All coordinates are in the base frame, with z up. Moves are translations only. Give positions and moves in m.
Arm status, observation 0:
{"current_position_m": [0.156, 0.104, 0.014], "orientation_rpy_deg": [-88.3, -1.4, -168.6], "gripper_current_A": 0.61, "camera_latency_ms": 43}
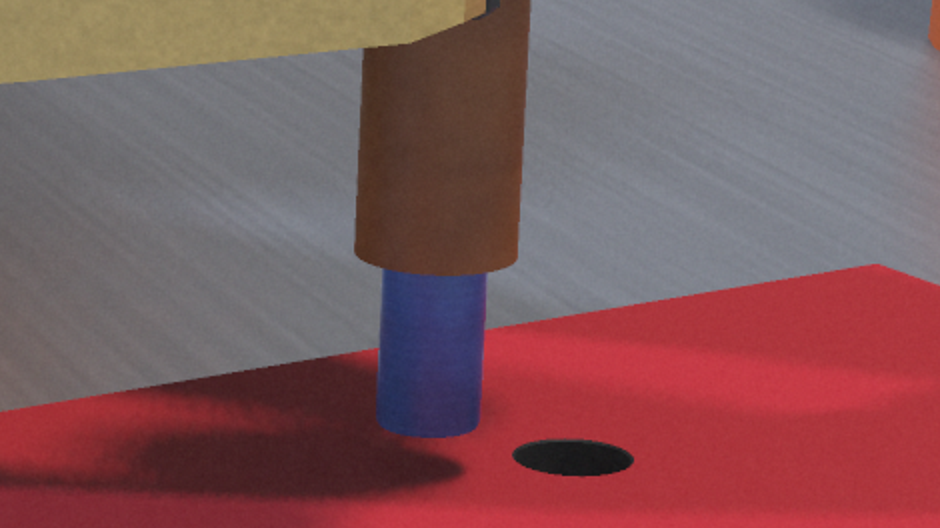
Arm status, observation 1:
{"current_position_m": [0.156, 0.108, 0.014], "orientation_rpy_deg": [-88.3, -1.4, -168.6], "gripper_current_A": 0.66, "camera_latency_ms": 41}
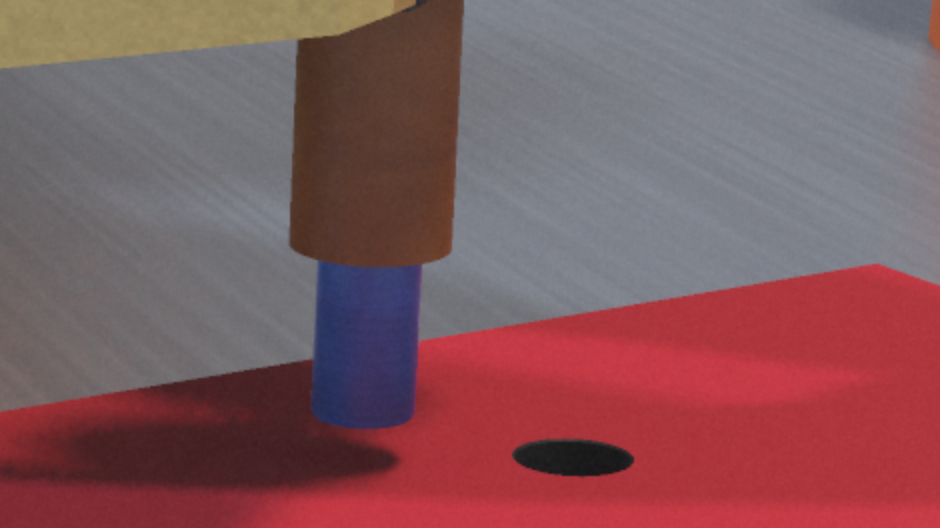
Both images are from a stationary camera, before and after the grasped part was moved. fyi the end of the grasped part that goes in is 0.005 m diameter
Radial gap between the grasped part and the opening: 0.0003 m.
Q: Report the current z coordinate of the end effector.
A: 0.014 m

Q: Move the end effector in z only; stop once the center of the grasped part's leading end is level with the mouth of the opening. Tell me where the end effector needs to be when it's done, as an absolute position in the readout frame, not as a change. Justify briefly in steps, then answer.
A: Now at [0.156, 0.108, 0.014]
Move by [0.000, 0.000, -0.002]
x: 0.156 + 0.000 = 0.156
y: 0.108 + 0.000 = 0.108
z: 0.014 - 0.002 = 0.012
Answer: [0.156, 0.108, 0.012]

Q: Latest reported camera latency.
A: 41 ms
